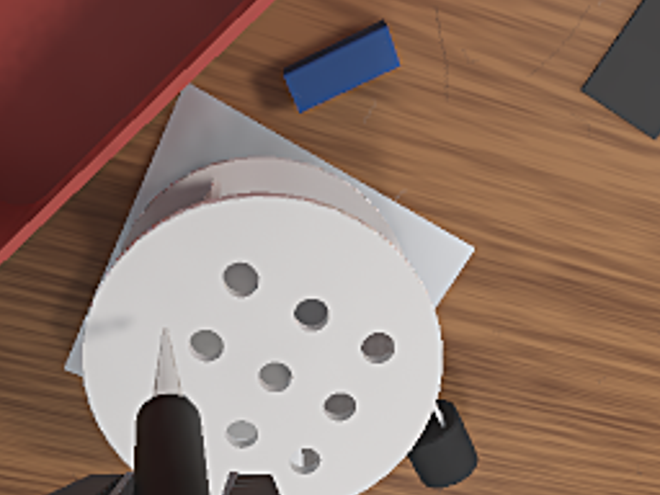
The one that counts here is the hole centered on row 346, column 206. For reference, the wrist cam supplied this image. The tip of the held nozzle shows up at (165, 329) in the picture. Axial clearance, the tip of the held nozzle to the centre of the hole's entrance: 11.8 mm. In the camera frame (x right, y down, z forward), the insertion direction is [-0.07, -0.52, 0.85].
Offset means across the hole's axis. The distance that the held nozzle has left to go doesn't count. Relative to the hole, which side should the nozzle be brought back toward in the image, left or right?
Right
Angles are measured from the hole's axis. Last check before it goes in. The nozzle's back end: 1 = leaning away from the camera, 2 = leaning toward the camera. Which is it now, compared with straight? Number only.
2
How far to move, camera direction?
8 mm away from the camera.
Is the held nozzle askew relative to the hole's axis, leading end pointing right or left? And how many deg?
7° left
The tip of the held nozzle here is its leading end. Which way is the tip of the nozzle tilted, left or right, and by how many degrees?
Left, 7 degrees
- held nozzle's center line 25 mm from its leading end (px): (166, 369)
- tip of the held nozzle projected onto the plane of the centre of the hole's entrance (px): (170, 312)
